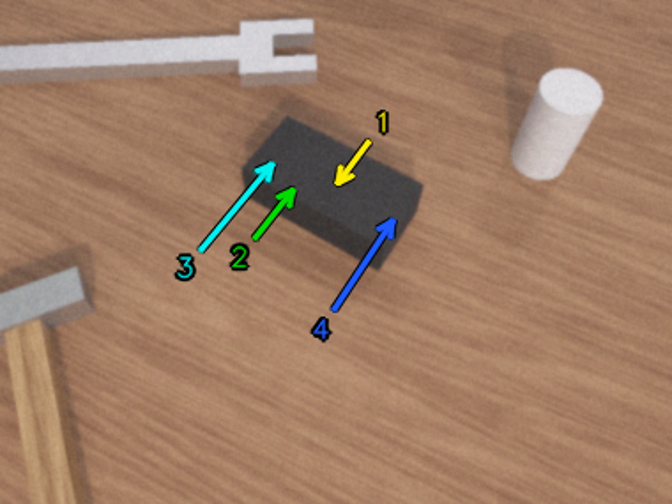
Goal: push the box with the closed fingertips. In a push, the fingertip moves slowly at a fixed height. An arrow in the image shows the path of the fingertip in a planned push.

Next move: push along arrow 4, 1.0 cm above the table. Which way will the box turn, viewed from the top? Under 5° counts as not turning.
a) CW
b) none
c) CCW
c
